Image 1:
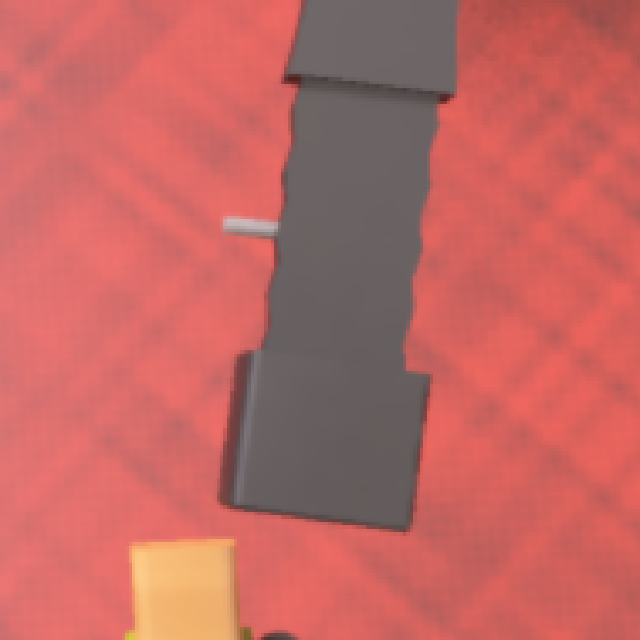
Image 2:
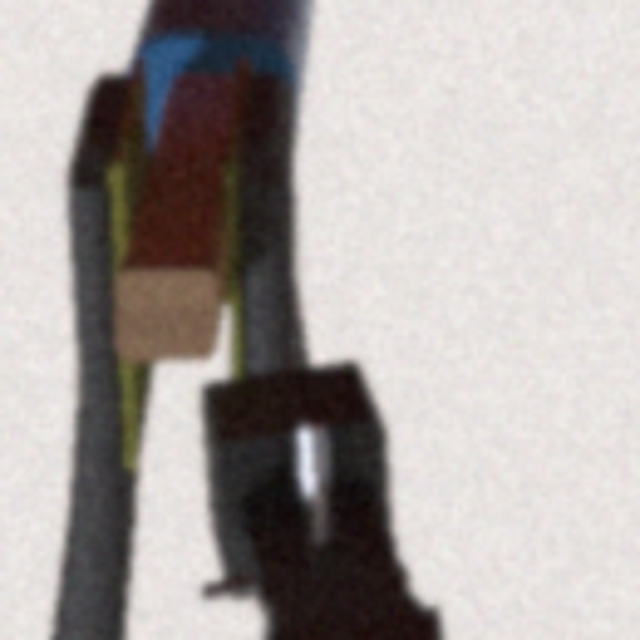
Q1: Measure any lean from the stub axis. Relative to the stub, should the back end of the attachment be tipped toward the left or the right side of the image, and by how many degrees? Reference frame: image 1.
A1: Toward the left side, 11.2 degrees
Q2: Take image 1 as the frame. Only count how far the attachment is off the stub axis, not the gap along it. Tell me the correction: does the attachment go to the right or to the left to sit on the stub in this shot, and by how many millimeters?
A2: To the left, 7.8 millimeters
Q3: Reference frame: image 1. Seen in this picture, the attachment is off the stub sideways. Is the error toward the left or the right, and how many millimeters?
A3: Toward the right, 7.8 mm
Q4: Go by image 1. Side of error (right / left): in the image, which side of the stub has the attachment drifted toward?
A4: Right
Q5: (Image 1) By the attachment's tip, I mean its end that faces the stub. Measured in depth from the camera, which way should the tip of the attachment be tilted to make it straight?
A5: Away from the camera
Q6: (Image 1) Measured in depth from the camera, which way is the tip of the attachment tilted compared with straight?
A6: Toward the camera
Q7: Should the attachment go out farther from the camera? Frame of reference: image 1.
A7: Yes
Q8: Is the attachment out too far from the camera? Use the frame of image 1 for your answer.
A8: No
